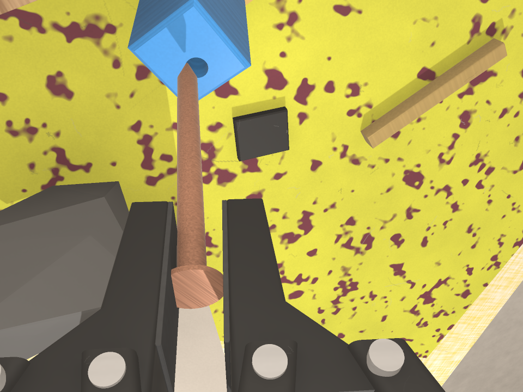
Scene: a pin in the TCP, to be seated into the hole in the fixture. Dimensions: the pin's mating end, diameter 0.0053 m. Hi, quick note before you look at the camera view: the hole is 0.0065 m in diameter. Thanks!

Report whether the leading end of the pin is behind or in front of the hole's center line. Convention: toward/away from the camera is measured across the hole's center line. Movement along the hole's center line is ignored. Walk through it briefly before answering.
Tip at [187, 64], hole at [196, 67]
Gap along the axis ≈ 2.6 mm
Pushed straight in, it lands at [187, 59]
Its miss has a component of 7.5 px toward the viewer
Scale that way ≈ 3.17 px/mm
Offset = 7.5 / 3.17 = 2.4 mm
Final answer: in front

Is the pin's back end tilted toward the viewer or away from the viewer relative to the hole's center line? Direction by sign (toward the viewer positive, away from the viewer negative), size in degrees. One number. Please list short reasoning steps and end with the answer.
If it were straight, the pin would be seen about 31° from end-on
It's seen about 30° from end-on
Its back end leans 31 - 30 = 1° toward the viewer, so its tip points away from the viewer
Final answer: 1

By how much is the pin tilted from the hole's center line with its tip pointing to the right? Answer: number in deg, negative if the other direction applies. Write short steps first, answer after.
Tip at [187, 64]
50 mm back along its center line: [190, 191]
If it were straight, that would be at [177, 192]
The difference has a component of 12.9 px to the right
At about 4.96 px/mm, that's 12.9 / 4.96 = 2.6 mm
Its back end leans asin(2.6 / 50) = 3° that way, so its tip points to the left
Final answer: -3
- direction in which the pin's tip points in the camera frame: [-0.12, -0.71, 0.70]
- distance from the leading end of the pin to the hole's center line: 3.6 mm
